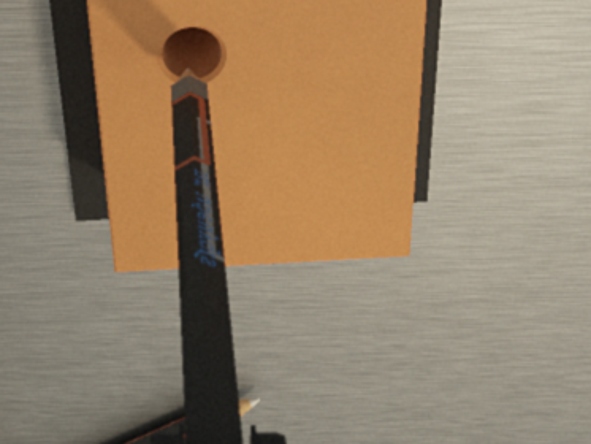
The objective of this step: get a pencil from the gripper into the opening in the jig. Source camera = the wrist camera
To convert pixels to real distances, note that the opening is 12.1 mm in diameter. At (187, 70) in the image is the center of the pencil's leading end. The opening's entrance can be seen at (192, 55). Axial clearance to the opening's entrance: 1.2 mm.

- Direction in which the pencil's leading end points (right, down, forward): [-0.02, -0.48, 0.88]
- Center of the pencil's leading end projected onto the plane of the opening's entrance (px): (187, 67)

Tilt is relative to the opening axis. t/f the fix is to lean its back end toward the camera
false

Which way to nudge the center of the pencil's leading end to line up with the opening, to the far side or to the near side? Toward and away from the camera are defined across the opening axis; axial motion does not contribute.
Near side

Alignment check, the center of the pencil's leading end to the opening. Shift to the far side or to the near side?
Near side

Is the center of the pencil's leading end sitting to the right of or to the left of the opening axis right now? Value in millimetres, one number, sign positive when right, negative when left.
-1.0
